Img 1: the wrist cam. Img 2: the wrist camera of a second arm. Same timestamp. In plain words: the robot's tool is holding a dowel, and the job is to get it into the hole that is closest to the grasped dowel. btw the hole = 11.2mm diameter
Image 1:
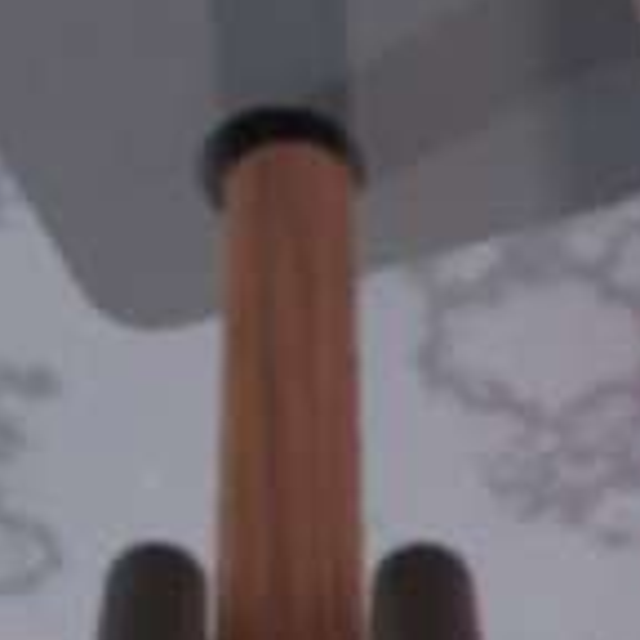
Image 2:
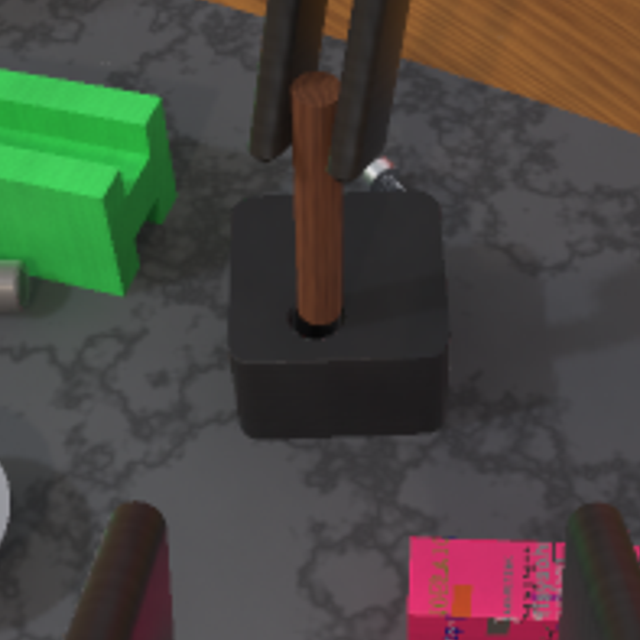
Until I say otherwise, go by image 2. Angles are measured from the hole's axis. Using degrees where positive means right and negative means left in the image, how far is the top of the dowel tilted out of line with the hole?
1.6°
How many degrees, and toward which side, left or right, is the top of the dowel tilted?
1.6 degrees, right
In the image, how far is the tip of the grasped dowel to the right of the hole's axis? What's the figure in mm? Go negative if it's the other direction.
0.9
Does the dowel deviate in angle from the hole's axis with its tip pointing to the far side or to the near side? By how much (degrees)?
Far side, 0.8°
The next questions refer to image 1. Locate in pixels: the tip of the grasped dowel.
(290, 194)
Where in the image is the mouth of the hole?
(280, 170)
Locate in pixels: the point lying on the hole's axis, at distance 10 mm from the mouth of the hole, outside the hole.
(276, 256)
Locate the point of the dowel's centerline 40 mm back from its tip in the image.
(289, 593)
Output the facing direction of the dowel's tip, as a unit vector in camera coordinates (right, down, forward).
[-0.01, -0.72, 0.70]
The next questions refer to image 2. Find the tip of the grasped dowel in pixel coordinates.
(319, 307)
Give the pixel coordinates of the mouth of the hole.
(316, 317)
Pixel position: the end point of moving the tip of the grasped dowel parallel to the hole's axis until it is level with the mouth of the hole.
(320, 316)
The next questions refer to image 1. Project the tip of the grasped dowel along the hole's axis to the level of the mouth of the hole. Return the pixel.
(291, 167)
